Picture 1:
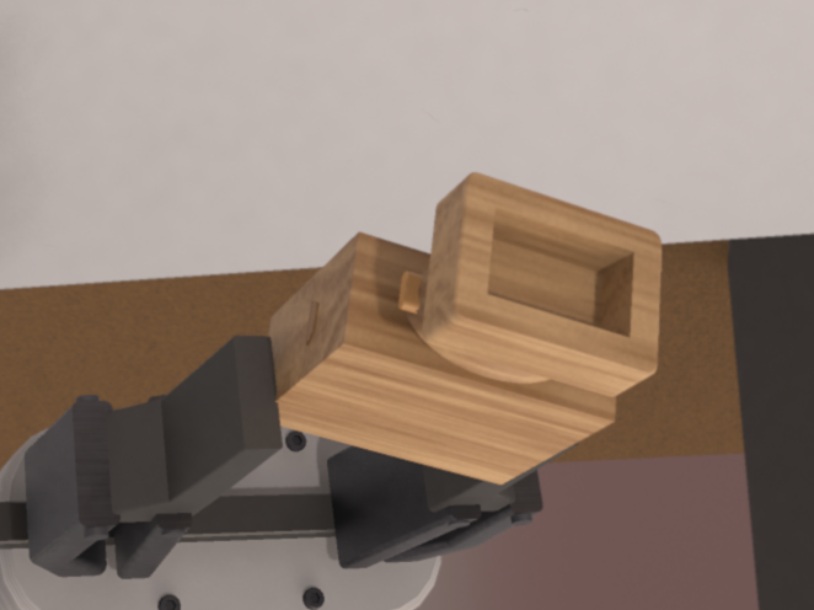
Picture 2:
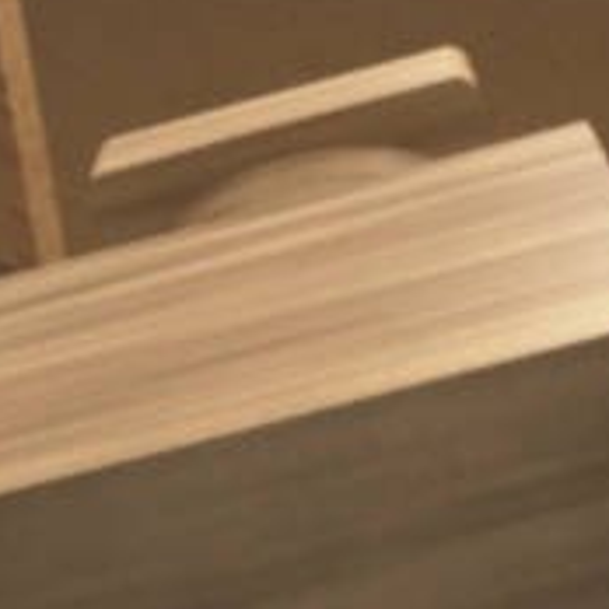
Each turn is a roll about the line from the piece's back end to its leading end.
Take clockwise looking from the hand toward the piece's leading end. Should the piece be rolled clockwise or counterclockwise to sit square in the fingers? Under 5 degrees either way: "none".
clockwise
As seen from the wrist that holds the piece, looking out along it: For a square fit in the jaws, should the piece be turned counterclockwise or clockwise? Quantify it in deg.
15 degrees clockwise
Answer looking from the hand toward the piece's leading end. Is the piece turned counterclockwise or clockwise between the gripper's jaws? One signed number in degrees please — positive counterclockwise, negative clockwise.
15
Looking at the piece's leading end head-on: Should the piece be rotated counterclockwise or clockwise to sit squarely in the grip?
counterclockwise
